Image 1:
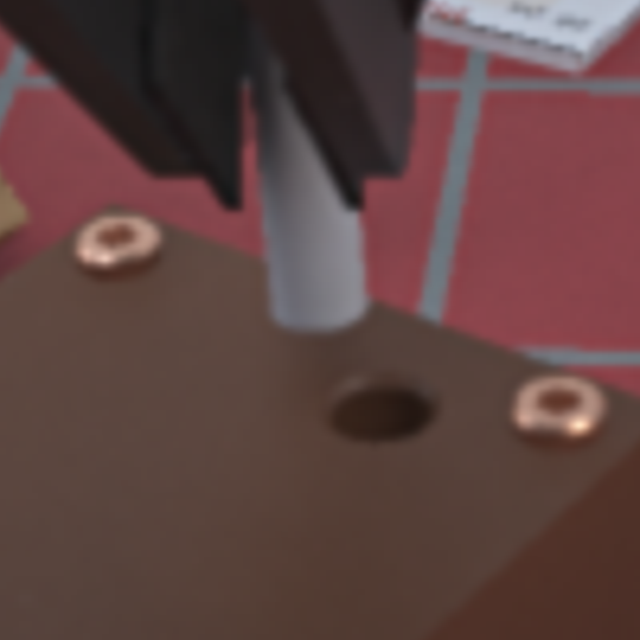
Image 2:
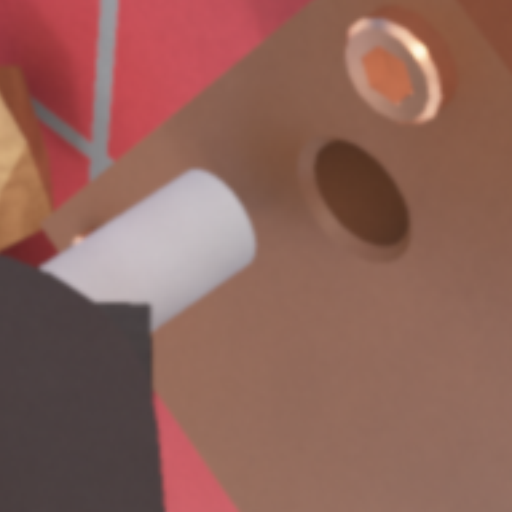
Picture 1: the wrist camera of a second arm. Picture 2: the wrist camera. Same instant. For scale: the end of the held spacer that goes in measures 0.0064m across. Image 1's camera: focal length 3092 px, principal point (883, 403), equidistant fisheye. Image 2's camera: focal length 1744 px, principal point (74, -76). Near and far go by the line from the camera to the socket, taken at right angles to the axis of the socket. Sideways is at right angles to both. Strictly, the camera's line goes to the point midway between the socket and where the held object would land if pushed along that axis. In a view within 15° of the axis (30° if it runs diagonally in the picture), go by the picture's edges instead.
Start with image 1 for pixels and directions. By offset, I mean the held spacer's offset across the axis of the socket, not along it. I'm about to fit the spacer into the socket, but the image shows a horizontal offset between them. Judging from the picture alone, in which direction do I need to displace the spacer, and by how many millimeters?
Right, 3.6 mm.
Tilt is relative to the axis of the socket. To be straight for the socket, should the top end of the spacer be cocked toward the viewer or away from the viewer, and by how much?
Toward the viewer, 4.0°
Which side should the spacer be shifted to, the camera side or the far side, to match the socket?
The camera side, 7.6 mm.
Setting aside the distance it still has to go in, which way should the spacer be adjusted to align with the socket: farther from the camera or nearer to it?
Nearer
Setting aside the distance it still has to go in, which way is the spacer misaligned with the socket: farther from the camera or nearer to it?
Farther
